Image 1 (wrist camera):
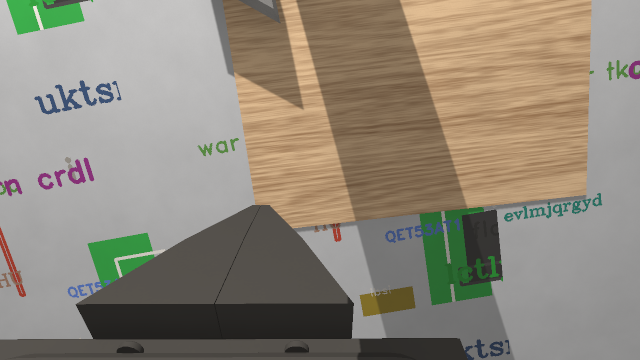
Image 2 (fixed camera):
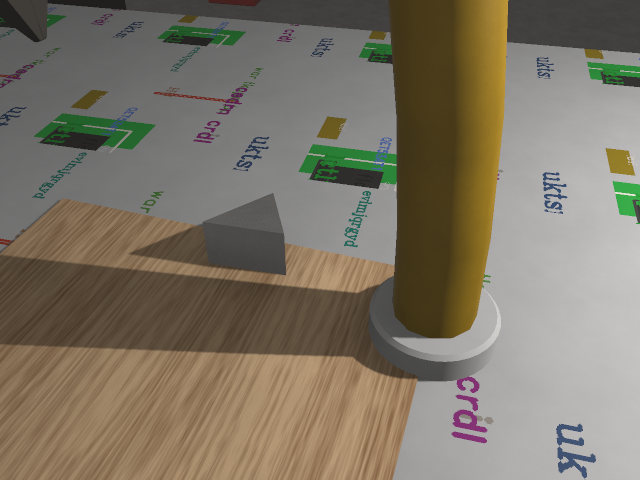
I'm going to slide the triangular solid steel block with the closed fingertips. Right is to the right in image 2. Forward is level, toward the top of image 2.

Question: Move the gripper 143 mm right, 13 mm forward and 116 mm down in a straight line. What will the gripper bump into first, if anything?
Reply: Nothing
